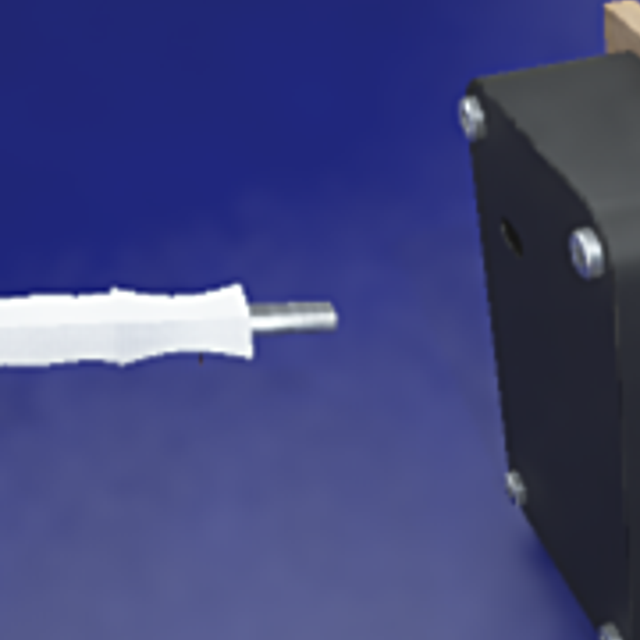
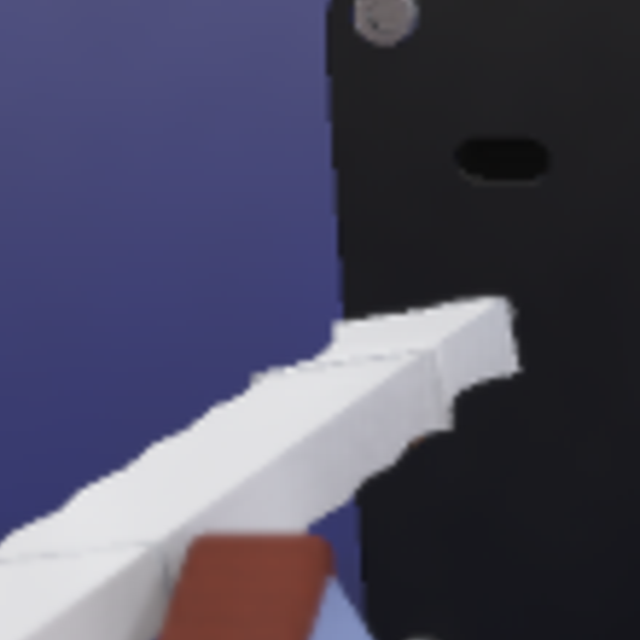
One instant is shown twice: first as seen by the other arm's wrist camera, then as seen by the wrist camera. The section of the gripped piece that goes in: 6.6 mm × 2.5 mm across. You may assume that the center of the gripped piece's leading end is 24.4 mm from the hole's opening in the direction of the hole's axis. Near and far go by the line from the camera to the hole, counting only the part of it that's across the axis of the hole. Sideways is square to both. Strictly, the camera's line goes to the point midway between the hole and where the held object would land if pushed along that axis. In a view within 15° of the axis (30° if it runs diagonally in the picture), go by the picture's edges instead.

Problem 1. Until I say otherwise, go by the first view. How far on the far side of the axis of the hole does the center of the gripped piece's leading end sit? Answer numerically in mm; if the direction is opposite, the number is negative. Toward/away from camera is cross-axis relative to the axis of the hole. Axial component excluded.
0

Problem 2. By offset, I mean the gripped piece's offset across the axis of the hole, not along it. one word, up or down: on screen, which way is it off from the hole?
down

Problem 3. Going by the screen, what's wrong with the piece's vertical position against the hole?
It's low

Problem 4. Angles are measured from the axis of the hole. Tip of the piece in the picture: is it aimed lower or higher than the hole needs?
lower

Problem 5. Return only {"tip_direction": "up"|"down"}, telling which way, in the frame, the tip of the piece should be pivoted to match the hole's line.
{"tip_direction": "up"}

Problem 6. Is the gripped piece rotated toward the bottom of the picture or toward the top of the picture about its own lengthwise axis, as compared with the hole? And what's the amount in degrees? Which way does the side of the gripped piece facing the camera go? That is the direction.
Up, 12.5 deg

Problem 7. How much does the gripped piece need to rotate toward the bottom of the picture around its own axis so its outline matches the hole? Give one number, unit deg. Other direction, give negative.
12.5

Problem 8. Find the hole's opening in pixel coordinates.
(511, 237)

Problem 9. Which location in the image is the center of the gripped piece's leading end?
(332, 316)

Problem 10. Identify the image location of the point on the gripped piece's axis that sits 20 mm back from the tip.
(154, 324)

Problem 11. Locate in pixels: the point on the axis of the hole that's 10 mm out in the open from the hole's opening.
(436, 254)

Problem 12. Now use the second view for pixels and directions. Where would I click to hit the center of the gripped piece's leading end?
(471, 315)

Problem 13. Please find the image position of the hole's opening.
(502, 160)

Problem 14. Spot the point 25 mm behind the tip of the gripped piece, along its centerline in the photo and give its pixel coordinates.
(343, 405)

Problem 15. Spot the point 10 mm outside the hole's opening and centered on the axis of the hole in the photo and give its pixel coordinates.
(478, 199)

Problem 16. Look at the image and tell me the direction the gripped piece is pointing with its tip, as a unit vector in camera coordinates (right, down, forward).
[0.26, -0.31, 0.92]

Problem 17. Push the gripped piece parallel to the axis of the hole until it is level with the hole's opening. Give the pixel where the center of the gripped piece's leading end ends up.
(530, 205)

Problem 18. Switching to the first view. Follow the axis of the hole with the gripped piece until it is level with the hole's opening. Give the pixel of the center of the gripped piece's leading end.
(520, 271)

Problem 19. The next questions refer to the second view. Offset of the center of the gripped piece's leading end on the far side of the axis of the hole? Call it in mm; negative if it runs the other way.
2

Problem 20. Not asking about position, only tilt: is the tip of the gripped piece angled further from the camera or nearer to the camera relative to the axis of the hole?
Further
